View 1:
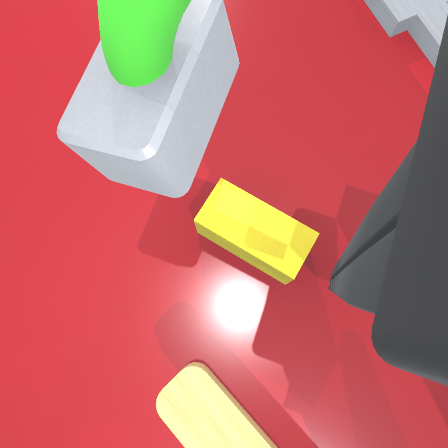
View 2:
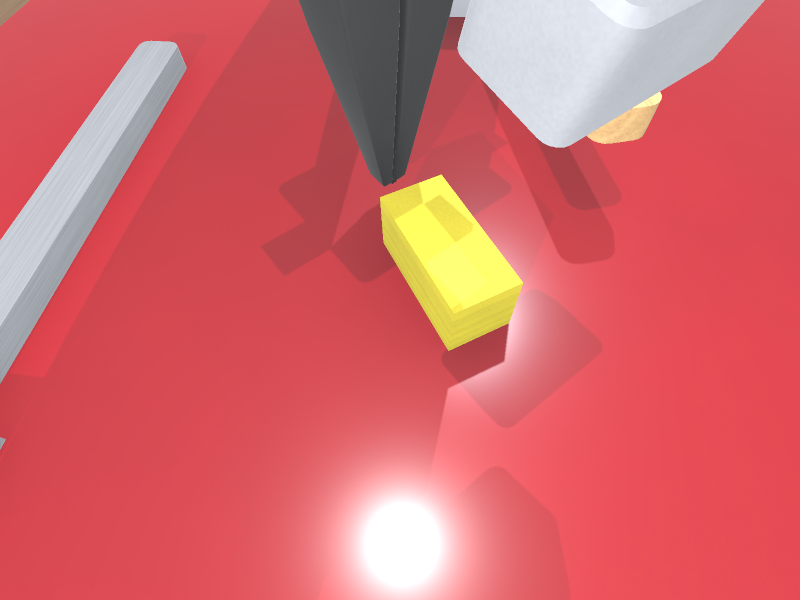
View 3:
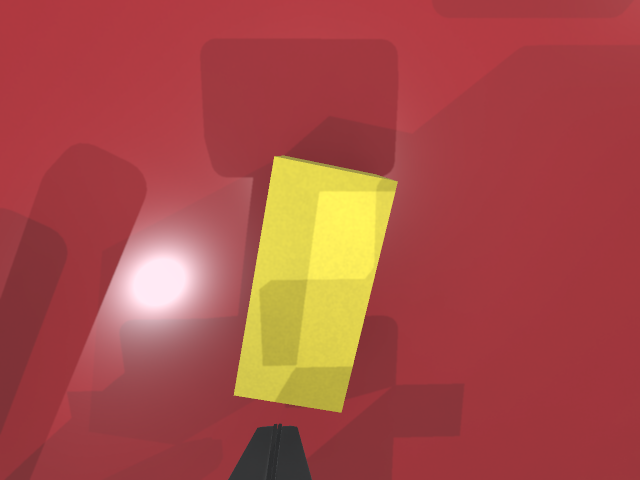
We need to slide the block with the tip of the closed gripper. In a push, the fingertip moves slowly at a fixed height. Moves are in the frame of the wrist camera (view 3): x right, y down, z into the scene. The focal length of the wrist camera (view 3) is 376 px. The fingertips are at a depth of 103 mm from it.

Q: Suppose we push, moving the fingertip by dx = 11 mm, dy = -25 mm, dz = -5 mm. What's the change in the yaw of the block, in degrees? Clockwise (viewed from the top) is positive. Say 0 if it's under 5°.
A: -12

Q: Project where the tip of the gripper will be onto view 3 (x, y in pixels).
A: [317, 352]
